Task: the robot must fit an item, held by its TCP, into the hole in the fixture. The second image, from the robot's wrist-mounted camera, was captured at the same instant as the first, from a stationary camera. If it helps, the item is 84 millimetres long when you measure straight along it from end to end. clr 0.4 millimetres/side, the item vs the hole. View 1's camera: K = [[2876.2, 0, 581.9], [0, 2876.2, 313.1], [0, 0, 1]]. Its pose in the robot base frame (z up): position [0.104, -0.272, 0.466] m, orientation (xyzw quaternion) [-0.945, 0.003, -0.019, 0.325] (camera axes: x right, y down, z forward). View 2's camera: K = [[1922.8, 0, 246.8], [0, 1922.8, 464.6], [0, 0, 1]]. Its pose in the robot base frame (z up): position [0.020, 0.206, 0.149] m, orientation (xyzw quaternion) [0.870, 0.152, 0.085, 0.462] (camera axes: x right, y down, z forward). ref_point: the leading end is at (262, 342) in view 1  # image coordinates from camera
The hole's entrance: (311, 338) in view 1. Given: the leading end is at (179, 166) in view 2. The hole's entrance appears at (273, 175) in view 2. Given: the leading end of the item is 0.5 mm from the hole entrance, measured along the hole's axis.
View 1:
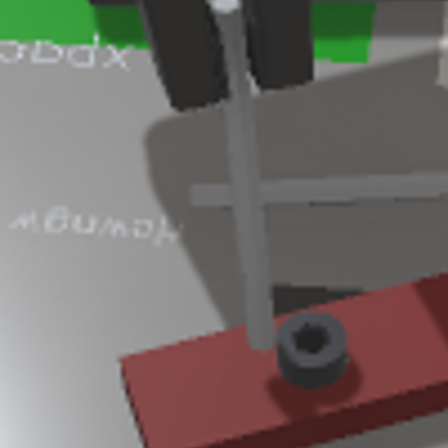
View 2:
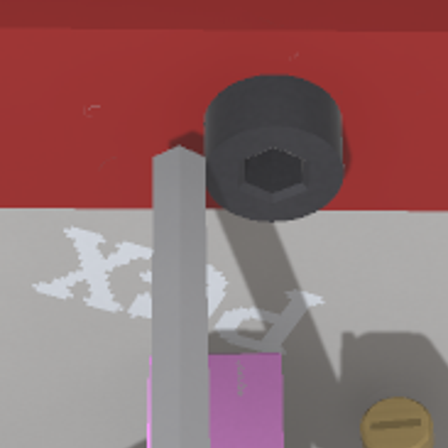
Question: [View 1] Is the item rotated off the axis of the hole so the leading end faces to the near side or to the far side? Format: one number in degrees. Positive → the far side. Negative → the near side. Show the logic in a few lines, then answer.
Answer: If it were straight, the item would be seen about 38° from end-on
It's seen about 46° from end-on
Its rear end leans 46 - 38 = 8° to the far side, so its leading end points to the near side
Answer: -8

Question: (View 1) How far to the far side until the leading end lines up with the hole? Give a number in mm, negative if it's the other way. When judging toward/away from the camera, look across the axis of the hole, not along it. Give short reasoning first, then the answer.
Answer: View 1: leading end at (262, 342), hole at (311, 338)
View 2: leading end at (179, 166), hole at (273, 175)
Let g be the gap along the axis, d the offset away from view 1's camera, and s the offset to the right in view 1
s ≈ -9.6 mm
In view 1 it looks -0.1 mm out along the axis: 0.61 g + 0.79 d + 0.01 s = -0.1
In view 2 it looks -1.1 mm out along the axis: 0.74 g - 0.65 d + 0.18 s = -1.1
Solving: g = 0.5 mm, d = -0.4 mm
Answer: 0.4

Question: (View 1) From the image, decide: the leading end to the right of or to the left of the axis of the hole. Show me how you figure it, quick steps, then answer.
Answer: Leading end at (262, 342), hole at (311, 338)
Gap along the axis ≈ 0.5 mm
Pushed straight in, it lands at (262, 344)
Its miss has a component of 49.3 px left
Scale that way ≈ 5.13 px/mm
Offset = 49.3 / 5.13 = 9.6 mm
Answer: Left

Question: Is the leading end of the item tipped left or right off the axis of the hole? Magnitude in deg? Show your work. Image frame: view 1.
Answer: Leading end at (262, 342)
50 mm back along its center line: (241, 149)
If it were straight, that would be at (247, 175)
The difference has a component of 4.3 px left
At about 5.51 px/mm, that's 4.3 / 5.51 = 0.8 mm
Its rear end leans asin(0.8 / 50) = 1° that way, so its leading end points right
Answer: 1° right

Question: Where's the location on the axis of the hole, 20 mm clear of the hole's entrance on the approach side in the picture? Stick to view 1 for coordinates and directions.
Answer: (307, 275)

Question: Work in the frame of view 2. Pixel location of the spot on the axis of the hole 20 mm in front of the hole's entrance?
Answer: (277, 333)

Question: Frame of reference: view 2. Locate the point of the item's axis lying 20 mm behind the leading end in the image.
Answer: (179, 305)

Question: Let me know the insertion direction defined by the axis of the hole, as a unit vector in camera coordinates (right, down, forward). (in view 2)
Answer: [-0.01, -0.83, 0.56]

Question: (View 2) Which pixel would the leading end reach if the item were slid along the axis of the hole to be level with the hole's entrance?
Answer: (179, 162)

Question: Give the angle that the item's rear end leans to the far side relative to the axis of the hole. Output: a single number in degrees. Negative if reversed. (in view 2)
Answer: -8

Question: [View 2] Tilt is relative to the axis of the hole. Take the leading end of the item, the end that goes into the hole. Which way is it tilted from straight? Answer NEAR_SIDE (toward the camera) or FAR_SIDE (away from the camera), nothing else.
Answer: FAR_SIDE
